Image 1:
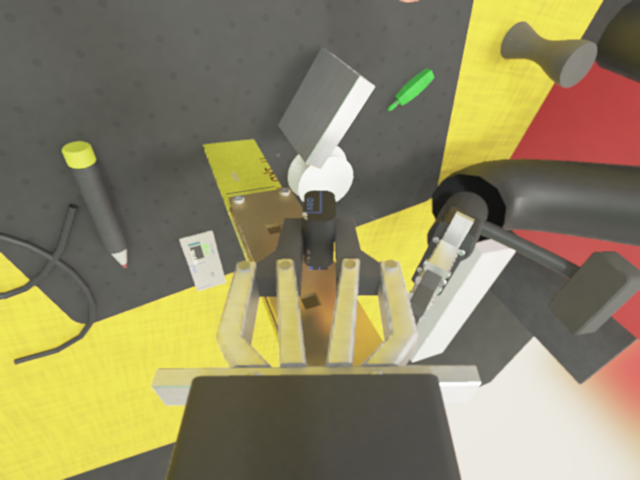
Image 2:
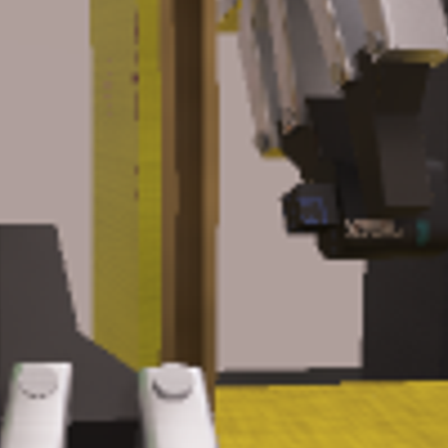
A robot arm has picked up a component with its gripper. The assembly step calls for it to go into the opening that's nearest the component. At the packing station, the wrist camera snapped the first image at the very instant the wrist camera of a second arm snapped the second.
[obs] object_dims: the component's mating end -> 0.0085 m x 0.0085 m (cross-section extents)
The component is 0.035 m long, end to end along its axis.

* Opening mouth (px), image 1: (310, 300)
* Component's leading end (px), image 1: (318, 263)
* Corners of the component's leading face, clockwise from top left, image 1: (310, 256), (327, 257), (327, 269), (309, 269)
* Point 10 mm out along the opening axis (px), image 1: (312, 287)
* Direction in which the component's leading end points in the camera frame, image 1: [-0.03, 0.74, 0.67]
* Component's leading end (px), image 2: (291, 210)
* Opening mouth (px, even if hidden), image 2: (184, 192)
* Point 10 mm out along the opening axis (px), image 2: (231, 191)
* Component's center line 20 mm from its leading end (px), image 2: (375, 208)
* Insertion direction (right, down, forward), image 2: [-0.99, 0.03, -0.13]
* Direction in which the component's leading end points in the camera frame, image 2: [-0.98, 0.03, -0.21]
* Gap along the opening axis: 22 mm
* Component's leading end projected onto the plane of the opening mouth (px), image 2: (189, 212)
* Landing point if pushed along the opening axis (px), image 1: (314, 293)
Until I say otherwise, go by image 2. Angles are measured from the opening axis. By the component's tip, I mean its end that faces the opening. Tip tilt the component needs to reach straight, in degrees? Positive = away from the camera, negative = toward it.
+5°
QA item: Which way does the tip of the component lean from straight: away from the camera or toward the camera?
The tip leans 5° toward the camera.
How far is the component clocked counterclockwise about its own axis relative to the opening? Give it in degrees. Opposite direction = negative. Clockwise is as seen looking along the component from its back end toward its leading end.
-24
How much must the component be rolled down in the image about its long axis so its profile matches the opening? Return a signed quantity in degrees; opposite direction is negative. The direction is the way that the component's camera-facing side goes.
24
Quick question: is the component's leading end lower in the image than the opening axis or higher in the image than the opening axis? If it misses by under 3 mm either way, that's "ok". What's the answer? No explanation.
Lower
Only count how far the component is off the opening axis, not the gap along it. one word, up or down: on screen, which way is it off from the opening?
down
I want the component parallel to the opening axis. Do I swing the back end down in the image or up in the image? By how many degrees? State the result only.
0°
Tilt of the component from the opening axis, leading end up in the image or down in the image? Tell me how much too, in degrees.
0°
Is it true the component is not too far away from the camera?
Yes
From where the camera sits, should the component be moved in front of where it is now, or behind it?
behind
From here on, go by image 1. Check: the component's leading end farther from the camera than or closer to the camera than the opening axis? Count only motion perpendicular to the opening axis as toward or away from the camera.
Farther
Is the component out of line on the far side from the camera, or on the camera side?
On the far side from the camera, 5 mm.
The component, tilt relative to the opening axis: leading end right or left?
Right
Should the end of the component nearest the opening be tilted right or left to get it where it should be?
left
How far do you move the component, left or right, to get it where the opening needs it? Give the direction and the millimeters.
2 mm left
